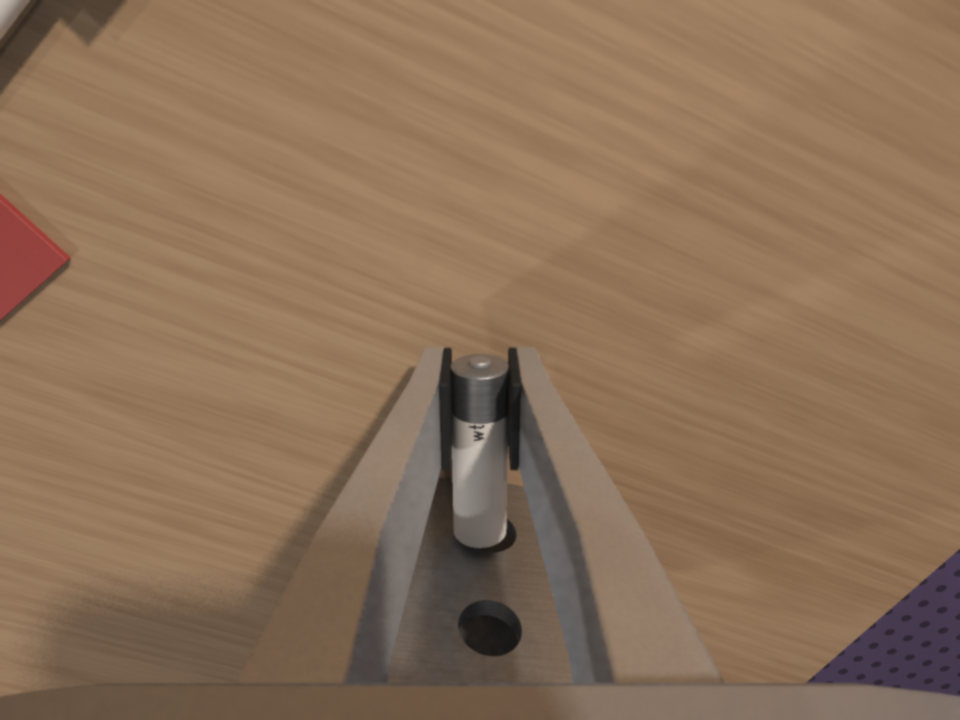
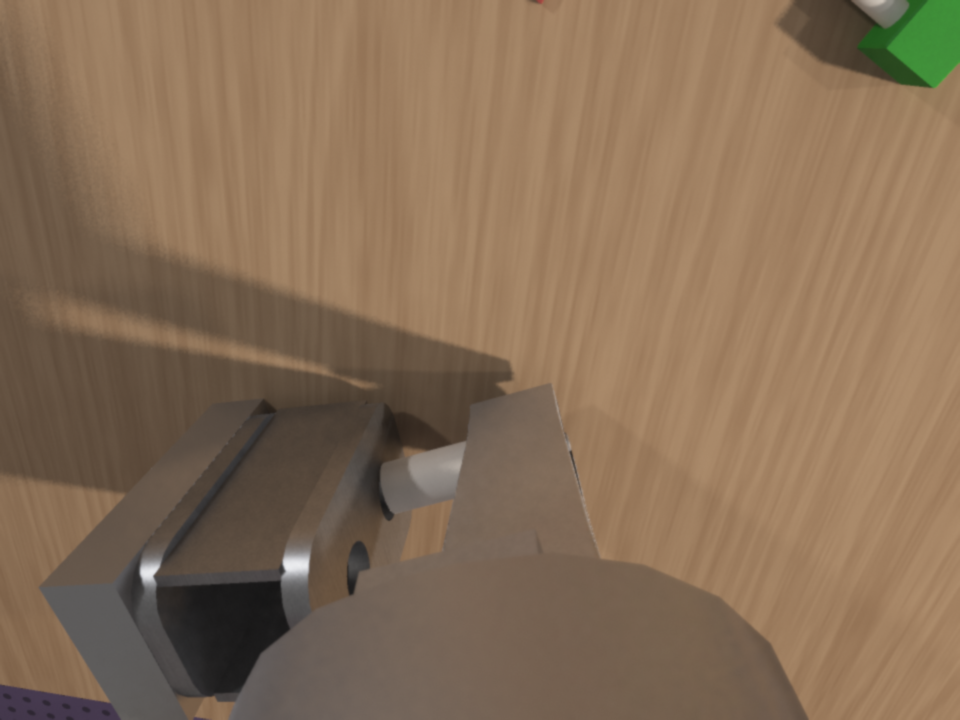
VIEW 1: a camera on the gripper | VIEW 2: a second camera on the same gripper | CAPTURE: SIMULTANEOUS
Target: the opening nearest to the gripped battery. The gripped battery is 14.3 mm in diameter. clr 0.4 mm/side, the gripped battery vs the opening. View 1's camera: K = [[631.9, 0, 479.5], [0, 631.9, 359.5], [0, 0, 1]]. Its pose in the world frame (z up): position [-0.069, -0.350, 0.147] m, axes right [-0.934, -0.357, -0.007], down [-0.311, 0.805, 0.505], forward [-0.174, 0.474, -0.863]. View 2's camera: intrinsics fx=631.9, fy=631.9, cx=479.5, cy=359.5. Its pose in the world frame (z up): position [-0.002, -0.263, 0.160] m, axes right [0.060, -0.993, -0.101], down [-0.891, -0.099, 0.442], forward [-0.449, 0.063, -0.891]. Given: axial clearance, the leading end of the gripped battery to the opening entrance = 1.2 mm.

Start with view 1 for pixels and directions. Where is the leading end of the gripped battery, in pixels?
[480, 531]
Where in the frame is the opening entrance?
[489, 531]
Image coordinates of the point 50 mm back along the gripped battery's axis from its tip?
[480, 364]
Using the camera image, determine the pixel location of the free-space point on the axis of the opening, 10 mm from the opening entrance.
[494, 504]
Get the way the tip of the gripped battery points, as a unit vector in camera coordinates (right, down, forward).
[0.00, 0.91, 0.41]
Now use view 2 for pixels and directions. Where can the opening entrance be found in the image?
[388, 493]
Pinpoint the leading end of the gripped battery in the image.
[389, 488]
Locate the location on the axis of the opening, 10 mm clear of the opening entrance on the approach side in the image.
[422, 490]
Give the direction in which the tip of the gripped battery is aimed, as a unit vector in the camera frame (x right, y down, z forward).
[-0.95, 0.27, 0.13]
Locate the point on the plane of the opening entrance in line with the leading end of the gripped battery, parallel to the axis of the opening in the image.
[384, 488]
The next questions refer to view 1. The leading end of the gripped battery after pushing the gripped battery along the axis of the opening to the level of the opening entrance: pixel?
[479, 534]
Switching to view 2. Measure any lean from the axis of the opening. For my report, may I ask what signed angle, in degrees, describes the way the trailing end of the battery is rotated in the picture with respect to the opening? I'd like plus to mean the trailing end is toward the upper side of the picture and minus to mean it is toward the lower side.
+10°
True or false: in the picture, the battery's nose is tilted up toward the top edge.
False
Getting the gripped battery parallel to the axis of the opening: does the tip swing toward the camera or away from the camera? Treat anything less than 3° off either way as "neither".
neither
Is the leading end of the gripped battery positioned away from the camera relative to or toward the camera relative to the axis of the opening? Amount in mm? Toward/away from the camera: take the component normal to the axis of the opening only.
Toward, 2.9 mm
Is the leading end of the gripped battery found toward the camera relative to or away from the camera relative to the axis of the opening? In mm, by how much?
Toward, 2.9 mm
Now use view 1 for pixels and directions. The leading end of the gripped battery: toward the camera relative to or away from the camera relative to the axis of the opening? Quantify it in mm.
Toward, 1.9 mm
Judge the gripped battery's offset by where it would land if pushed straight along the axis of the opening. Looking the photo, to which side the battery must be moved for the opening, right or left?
Right
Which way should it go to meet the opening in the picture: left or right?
Right
